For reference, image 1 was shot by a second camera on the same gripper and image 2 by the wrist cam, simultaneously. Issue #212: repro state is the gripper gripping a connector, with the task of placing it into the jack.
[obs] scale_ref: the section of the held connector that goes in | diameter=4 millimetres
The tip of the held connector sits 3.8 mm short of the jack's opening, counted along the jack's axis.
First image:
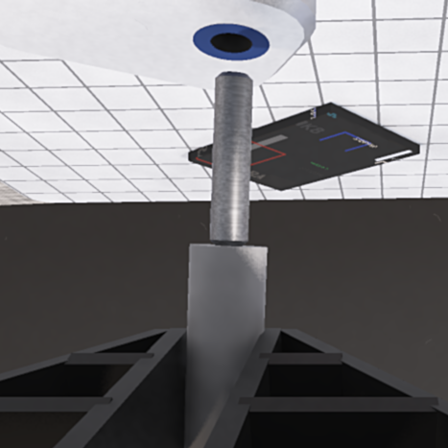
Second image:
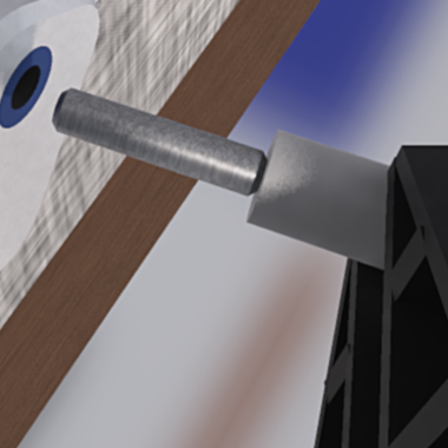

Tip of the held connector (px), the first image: x=234, y=74
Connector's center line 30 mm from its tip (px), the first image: x=225, y=357
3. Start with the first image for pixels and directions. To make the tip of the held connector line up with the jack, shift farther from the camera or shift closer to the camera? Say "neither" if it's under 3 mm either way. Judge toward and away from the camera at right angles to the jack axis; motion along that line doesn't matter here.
neither
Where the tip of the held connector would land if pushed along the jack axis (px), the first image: x=235, y=40
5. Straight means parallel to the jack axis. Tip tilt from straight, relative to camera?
14.5° toward the camera.
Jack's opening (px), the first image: x=231, y=42
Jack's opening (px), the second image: x=25, y=87
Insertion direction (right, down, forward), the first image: [0.00, -0.98, 0.18]
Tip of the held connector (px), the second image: x=57, y=107
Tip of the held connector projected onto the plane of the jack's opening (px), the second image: x=21, y=87
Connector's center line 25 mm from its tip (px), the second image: x=346, y=204
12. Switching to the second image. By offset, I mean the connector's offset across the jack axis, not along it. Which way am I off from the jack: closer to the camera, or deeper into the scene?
Closer to the camera.
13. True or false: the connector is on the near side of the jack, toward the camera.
True
